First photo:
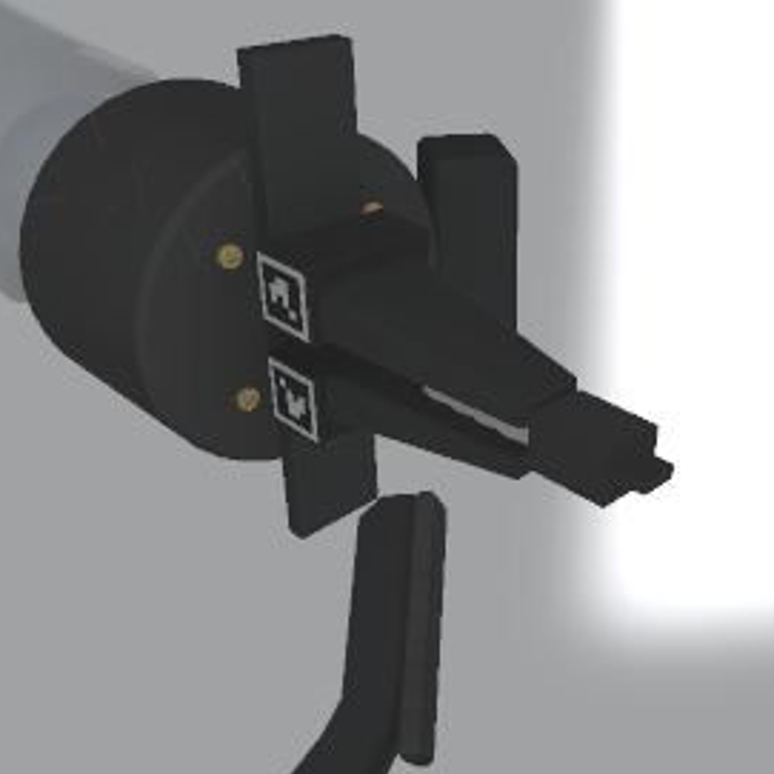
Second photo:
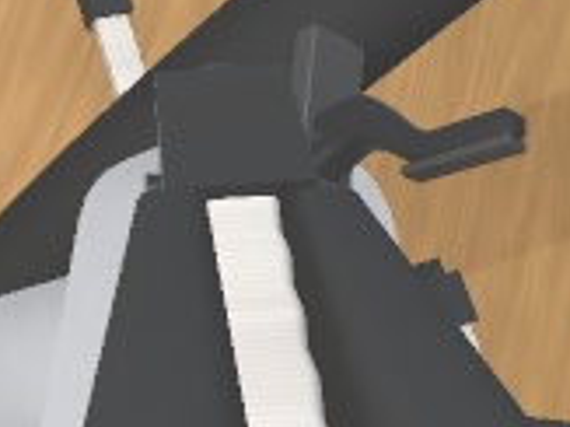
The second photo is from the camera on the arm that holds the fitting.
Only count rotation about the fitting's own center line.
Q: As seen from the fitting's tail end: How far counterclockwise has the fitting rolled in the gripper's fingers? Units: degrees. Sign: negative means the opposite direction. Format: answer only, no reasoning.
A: +4.6
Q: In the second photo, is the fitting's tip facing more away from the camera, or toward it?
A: Away
